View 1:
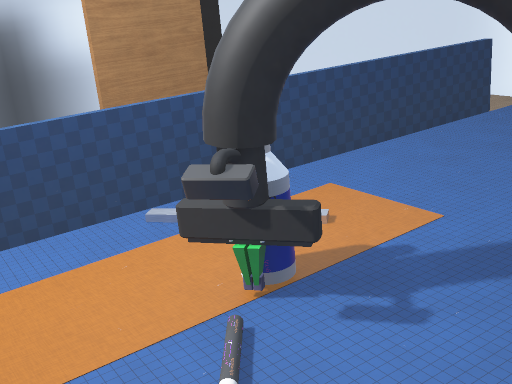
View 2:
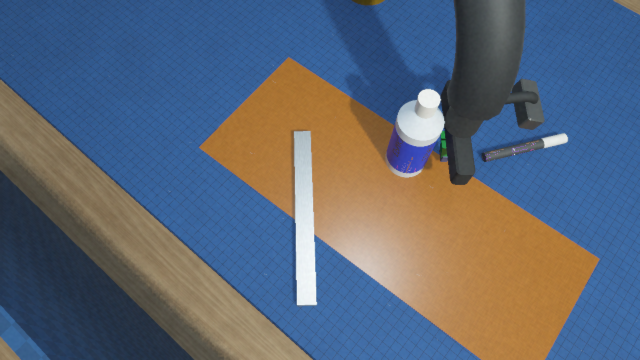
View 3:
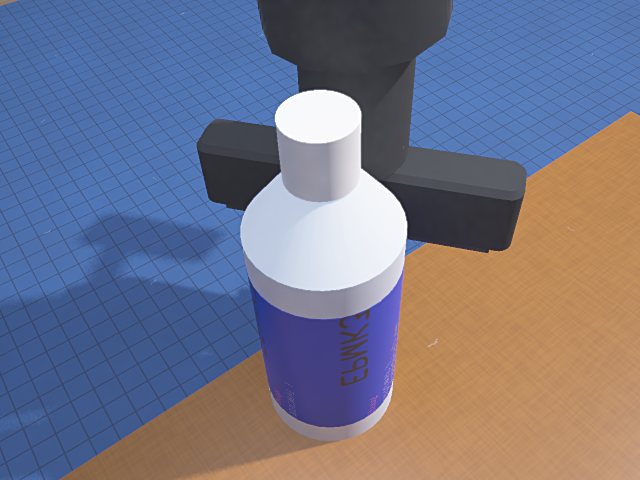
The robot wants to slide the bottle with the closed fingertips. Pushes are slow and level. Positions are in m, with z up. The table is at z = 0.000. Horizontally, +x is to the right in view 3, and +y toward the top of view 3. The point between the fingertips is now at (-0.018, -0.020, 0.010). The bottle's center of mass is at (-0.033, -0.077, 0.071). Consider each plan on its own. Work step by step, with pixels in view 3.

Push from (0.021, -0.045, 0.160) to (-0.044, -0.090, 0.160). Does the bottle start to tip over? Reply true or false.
Center of mass: (327, 302)
Path: (463, 85) to (284, 171)
The push is 0.160 m up, and the edge of the base is 0.032 m past the center of mass.
Tipping takes table friction over about 0.2, and most tables have more.
Answer: true

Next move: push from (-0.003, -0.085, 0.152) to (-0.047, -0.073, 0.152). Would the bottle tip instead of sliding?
Center of mass: (327, 302)
Path: (407, 179) to (281, 159)
The push is 0.152 m up, and the edge of the base is 0.032 m past the center of mass.
Tipping takes table friction over about 0.2, and most tables have more.
Answer: Yes
